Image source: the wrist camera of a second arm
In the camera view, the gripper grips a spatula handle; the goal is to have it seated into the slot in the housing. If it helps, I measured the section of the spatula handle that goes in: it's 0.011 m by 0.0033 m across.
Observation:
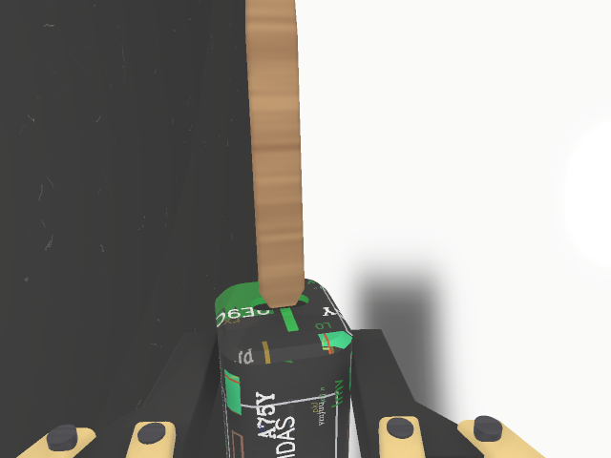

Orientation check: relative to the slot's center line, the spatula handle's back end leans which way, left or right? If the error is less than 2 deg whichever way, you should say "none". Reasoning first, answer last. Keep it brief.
Leading end at [282, 305]
50 mm back along its center line: [273, 86]
If it were straight, that would be at [277, 86]
The difference has a component of 3.5 px left
At about 4.81 px/mm, that's 3.5 / 4.81 = 0.7 mm
Its back end leans asin(0.7 / 50) = 1° that way, so its leading end points right
Answer: none
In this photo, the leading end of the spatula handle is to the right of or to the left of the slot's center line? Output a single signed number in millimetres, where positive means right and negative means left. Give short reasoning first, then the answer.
Leading end at [282, 305], slot at [279, 301]
Gap along the axis ≈ 1.4 mm
Pushed straight in, it lands at [282, 310]
Its miss has a component of 2.7 px right
Scale that way ≈ 4.11 px/mm
Offset = 2.7 / 4.11 = 0.7 mm
Answer: 0.7
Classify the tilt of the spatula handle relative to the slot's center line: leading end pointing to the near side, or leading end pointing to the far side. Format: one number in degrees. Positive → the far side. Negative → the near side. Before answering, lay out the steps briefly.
If it were straight, the spatula handle would be seen about 61° from end-on
It's seen about 68° from end-on
Its back end leans 68 - 61 = 7° to the far side, so its leading end points to the near side
Answer: -7
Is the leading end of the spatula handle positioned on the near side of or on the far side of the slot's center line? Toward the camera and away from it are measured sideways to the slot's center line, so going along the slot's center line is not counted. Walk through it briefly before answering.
Leading end at [282, 305], slot at [279, 301]
Gap along the axis ≈ 1.4 mm
Pushed straight in, it lands at [282, 310]
Its miss has a component of 8.6 px to the near side
Scale that way ≈ 2.01 px/mm
Offset = 8.6 / 2.01 = 4.3 mm
Answer: Near side
